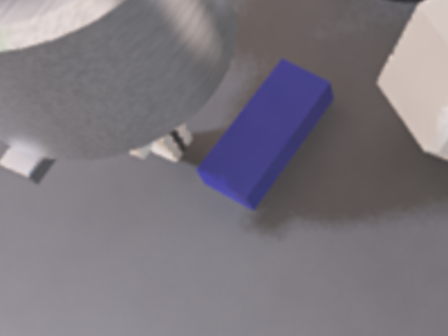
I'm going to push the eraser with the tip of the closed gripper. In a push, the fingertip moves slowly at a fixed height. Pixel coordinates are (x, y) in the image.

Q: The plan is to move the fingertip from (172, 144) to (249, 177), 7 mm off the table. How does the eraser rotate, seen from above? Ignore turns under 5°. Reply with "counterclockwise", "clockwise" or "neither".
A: counterclockwise
